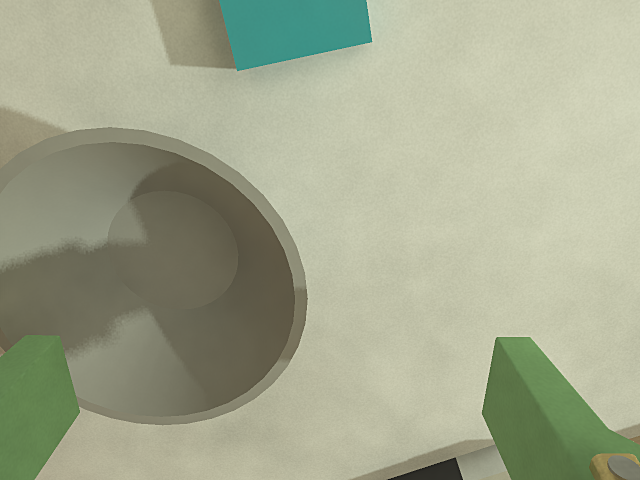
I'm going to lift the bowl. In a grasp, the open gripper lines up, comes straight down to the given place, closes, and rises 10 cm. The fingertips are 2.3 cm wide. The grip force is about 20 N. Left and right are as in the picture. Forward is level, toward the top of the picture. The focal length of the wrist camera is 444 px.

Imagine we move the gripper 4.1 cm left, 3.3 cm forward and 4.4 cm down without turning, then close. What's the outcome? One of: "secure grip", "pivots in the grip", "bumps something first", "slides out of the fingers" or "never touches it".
secure grip

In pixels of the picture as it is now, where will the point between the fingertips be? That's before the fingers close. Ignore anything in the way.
(151, 193)

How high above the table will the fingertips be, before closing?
1.1 cm
